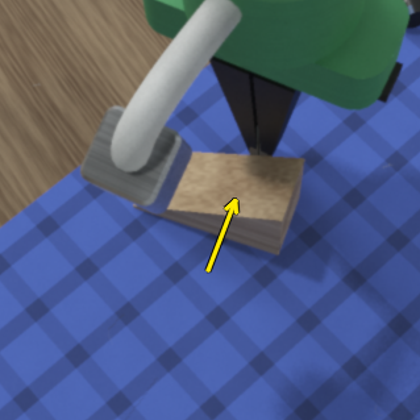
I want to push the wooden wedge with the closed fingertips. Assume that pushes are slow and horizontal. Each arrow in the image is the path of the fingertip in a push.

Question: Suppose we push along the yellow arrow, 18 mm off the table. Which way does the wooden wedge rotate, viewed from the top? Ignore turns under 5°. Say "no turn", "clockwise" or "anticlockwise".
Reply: no turn
